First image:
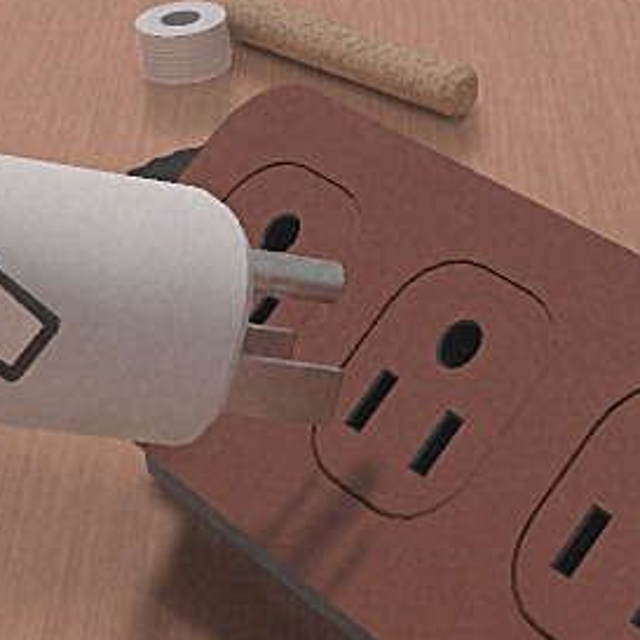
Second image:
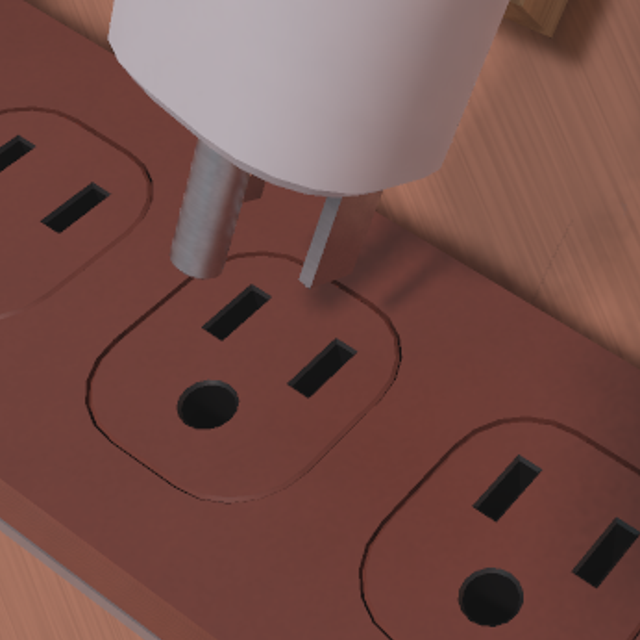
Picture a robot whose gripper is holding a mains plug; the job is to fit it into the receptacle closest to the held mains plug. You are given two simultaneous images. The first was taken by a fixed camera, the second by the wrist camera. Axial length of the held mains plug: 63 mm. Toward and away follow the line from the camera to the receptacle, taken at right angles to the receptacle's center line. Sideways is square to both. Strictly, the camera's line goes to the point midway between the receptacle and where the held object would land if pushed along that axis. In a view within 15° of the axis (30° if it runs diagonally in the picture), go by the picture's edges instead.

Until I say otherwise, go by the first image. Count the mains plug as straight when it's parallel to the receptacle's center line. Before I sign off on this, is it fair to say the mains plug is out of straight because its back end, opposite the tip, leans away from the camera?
Yes
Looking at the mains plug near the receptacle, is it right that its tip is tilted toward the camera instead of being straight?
Yes
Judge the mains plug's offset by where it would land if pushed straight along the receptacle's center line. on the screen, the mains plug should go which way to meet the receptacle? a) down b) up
b
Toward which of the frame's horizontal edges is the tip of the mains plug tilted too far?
Toward the top edge
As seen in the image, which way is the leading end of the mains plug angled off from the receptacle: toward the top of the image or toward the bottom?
top
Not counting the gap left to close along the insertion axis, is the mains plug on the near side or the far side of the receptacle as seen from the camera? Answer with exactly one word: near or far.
far
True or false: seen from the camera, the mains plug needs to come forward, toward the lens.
True
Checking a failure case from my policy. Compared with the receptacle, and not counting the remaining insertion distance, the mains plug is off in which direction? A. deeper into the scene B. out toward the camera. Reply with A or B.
A
